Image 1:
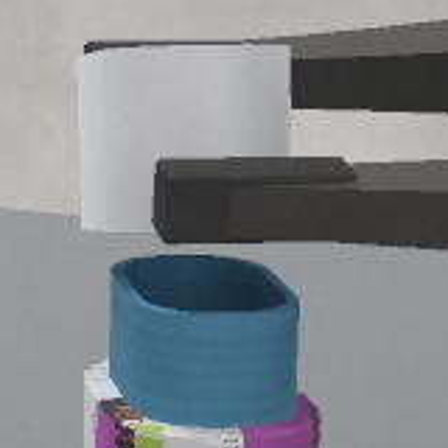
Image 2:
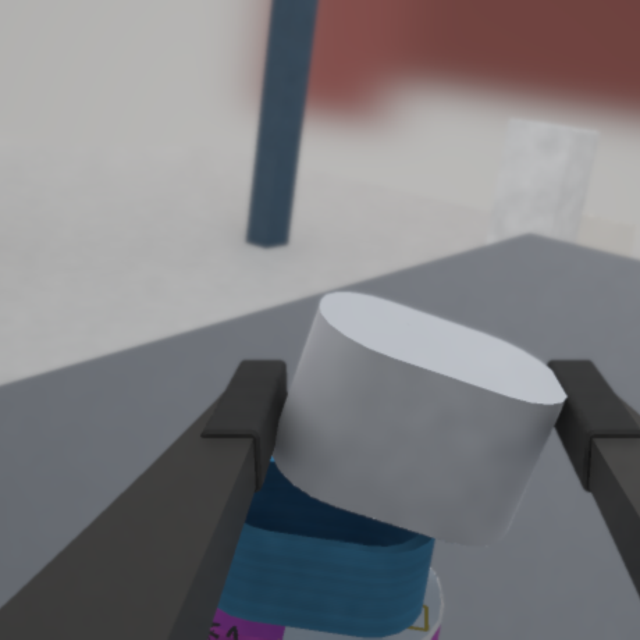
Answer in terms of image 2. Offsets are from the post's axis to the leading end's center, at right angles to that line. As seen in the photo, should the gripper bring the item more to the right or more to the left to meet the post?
It should bring it more to the left.
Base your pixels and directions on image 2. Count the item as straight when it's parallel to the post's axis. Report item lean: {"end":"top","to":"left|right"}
{"end":"top","to":"right"}
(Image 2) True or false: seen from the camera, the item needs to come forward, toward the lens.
True
